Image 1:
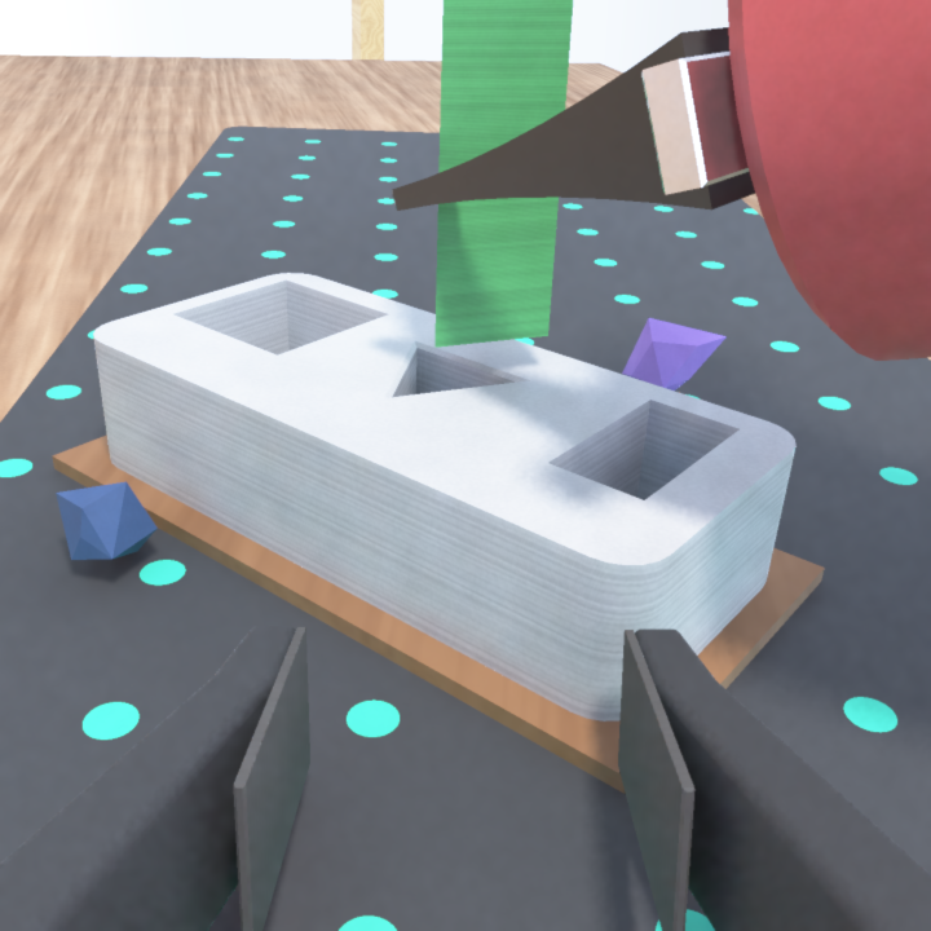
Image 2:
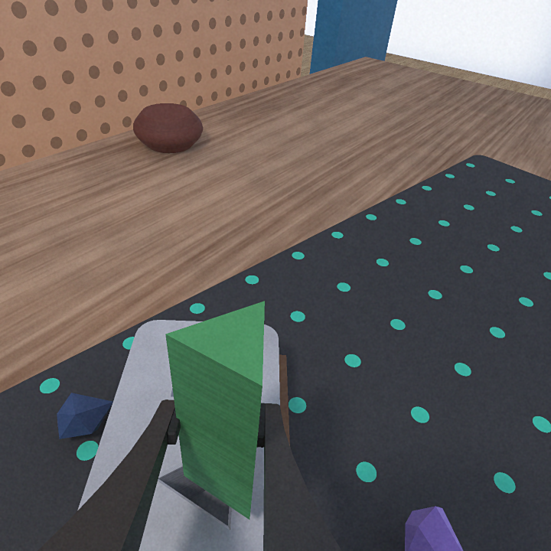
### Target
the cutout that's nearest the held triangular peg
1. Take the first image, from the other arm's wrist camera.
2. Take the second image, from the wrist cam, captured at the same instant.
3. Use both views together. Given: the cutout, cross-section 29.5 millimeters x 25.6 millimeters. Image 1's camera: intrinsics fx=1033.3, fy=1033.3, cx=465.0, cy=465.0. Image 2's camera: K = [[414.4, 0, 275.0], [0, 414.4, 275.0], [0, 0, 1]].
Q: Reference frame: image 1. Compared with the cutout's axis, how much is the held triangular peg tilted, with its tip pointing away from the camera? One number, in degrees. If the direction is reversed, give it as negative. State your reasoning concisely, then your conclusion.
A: If it were straight, the held triangular peg would be seen about 69° from end-on
It's seen about 70° from end-on
Its upper end leans 70 - 69 = 1° farther from the camera, so its tip points closer to the camera
Answer: -1
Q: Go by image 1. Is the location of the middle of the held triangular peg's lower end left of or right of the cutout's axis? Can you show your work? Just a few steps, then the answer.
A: Tip at (479, 329), cutout at (443, 371)
Gap along the axis ≈ 8.4 mm
Pushed straight in, it lands at (477, 365)
Its miss has a component of 34.2 px right
Scale that way ≈ 4.56 px/mm
Offset = 34.2 / 4.56 = 7.5 mm
Answer: right
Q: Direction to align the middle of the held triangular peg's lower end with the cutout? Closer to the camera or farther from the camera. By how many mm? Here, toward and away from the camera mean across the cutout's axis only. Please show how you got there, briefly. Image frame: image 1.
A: Image 1: tip at (479, 329), cutout at (443, 371)
Image 2: tip at (229, 477), cutout at (206, 478)
Let g be the gap along the axis, d the offset away from image 1's camera, and s the offset to the right in image 1
s ≈ 7.5 mm
In image 1 it looks 9.4 mm out along the axis: 0.92 g + 0.39 d - 0.01 s = 9.4
In image 2 it looks 7.3 mm across the axis (right is positive): 0.9 d + 0.44 s = 7.3
Solving: g = 8.4 mm, d = 4.4 mm
Answer: 4.4 mm closer
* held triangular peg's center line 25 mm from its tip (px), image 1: (484, 214)
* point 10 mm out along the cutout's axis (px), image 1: (444, 328)
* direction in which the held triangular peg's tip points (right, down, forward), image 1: [-0.04, 0.89, 0.46]
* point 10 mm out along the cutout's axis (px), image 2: (205, 464)
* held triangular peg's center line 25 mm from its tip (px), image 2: (229, 437)
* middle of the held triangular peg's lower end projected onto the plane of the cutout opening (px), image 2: (229, 488)
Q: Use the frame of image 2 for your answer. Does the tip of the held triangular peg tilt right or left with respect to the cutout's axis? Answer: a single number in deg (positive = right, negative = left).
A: -1
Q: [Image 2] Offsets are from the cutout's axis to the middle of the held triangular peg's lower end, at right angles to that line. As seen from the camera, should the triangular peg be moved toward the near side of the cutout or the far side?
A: far
